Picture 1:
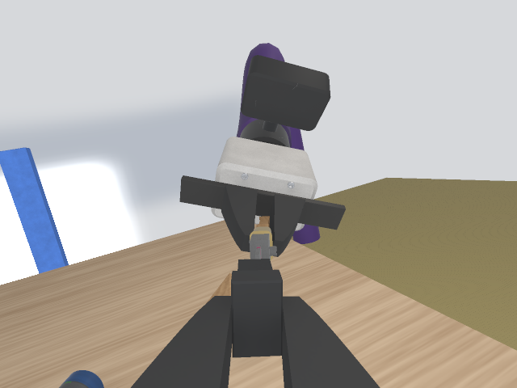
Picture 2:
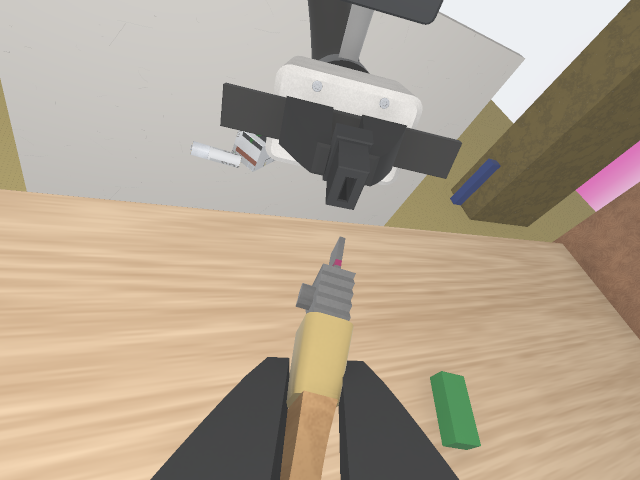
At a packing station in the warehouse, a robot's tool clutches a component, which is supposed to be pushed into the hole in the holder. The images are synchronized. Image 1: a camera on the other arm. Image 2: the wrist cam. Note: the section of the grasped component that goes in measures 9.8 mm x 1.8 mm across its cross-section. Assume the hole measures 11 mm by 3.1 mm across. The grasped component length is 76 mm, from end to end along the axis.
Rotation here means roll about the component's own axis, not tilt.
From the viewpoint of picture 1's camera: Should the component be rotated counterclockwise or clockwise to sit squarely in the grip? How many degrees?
clockwise, 14°
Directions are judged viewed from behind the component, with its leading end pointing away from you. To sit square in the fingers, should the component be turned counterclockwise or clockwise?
counterclockwise
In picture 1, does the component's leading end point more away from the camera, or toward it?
toward
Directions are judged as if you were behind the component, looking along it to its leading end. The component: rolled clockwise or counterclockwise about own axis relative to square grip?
clockwise
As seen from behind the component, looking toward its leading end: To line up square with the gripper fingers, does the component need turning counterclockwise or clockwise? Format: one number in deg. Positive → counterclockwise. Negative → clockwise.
14
